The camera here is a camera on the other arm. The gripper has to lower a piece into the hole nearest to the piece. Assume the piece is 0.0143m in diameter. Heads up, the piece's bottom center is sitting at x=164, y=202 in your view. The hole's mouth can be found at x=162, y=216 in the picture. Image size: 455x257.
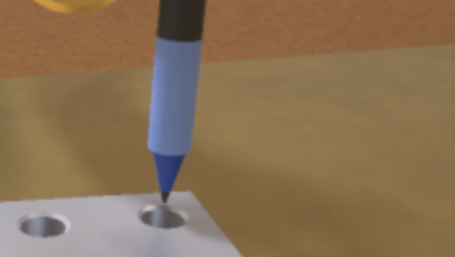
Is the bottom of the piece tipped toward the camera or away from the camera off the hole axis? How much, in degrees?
0°
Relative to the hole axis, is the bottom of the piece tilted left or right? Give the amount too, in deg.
0°
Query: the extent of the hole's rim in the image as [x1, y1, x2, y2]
[140, 206, 184, 227]
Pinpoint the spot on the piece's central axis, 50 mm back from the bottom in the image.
x=177, y=60
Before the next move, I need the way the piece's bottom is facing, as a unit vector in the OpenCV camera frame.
[-0.05, 0.93, 0.37]
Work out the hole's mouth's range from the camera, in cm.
24.7 cm
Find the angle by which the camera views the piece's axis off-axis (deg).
64°
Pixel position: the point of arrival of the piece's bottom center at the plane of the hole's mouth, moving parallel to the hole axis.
x=163, y=216
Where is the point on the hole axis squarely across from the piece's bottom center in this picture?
x=163, y=202
